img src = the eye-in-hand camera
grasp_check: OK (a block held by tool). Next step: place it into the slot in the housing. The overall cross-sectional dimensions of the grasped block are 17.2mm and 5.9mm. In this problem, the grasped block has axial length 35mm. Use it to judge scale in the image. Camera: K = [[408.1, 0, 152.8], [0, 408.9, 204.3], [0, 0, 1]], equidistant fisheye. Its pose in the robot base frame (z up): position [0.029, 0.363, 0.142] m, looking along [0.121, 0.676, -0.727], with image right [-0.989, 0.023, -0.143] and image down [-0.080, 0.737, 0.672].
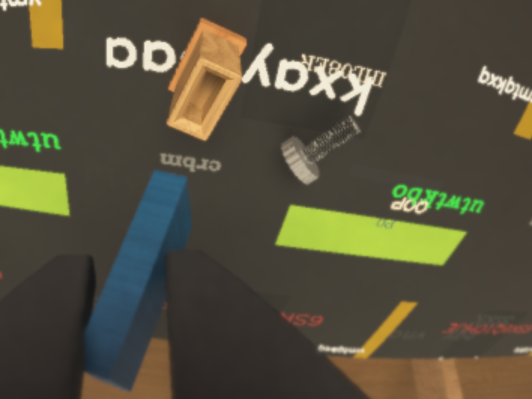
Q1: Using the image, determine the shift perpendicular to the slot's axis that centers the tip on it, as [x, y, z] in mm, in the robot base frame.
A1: [-3.1, 7.2, 0.0]
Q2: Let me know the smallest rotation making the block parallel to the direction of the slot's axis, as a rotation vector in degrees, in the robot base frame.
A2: [17, -13, 0]
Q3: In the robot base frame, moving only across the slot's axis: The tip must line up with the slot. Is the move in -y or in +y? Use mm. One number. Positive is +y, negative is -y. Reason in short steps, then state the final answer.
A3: Move right ≈ 3.6 mm, along [-1.00, 0.07, 0.00]
Move away from the camera ≈ 7.0 mm, along [0.07, 1.00, 0.00]
y: 3.6 × 0.07 + 7.0 × 1.0 = 7.3 mm
=> 7.3
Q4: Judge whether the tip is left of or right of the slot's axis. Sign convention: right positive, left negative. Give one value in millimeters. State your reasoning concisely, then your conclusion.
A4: Tip at [175, 199], slot at [203, 102]
Gap along the axis ≈ 52.4 mm
Pushed straight in, it lands at [193, 79]
Its miss has a component of 12.3 px left
Scale that way ≈ 3.4 px/mm
Offset = 12.3 / 3.4 = 3.6 mm
=> -3.6
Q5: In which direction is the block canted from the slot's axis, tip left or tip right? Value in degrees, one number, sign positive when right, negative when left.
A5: 11
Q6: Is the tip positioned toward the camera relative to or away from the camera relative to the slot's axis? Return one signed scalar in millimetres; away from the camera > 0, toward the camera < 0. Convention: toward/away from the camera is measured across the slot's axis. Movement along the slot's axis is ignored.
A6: -7.0
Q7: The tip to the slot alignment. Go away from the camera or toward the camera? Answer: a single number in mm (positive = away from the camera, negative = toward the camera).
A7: 7.0
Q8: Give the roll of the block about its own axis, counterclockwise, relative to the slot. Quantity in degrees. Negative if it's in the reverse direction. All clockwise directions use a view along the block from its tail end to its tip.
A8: 25
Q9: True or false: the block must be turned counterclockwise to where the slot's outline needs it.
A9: False
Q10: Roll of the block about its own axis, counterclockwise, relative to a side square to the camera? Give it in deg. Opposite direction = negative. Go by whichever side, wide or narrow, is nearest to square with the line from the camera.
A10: 16
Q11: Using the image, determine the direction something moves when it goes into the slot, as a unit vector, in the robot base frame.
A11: [0.00, 0.00, -1.00]
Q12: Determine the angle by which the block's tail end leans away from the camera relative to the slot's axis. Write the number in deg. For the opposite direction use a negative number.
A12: 18
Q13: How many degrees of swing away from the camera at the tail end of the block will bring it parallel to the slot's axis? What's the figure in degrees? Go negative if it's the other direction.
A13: -18
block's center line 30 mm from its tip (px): [115, 353]
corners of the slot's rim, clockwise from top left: [206, 73], [226, 82], [200, 129], [181, 120]
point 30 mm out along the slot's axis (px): [197, 161]
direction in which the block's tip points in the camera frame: [0.34, -0.82, 0.46]
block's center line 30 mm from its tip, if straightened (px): [152, 344]
